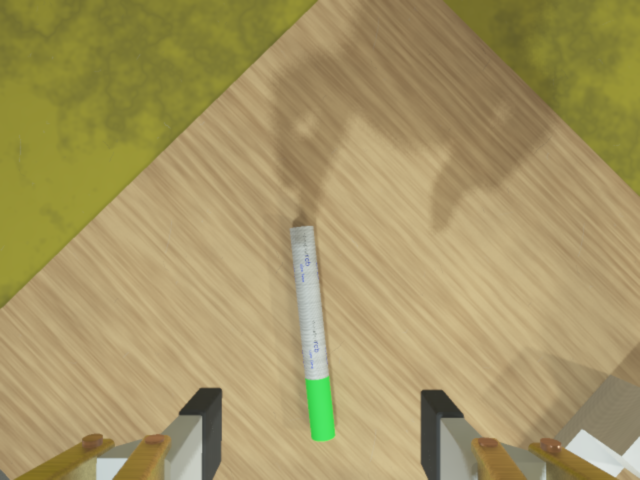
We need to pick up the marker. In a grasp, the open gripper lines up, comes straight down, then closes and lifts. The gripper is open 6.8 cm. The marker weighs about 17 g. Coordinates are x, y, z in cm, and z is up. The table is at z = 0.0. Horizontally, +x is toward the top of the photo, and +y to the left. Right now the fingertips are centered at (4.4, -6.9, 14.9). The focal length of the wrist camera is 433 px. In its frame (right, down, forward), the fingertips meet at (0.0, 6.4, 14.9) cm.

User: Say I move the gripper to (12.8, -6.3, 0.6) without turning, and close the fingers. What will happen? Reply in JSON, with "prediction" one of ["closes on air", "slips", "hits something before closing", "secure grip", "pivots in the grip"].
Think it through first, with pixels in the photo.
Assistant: Open fingertips: (262, 213) and (362, 214)
Their height above the table: 0.6 cm
Way in: clear.
The fingers overlap it by 1.0 cm from their tips.
Width at the pads: 1.5 cm
Once gripped, the pads press on it head-on.
Weight: about 17 g
Center of mass: (312, 331), 7.0 cm horizontally from the middle of where it's gripped
The pads can hold that.
Answer: {"prediction": "secure grip"}

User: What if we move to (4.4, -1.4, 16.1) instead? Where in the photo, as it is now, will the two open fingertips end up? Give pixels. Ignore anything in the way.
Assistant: (40, 439) and (254, 441)

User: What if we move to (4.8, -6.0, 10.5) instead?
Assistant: (223, 374) and (376, 376)

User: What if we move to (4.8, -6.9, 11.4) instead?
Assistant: (241, 382) and (401, 383)
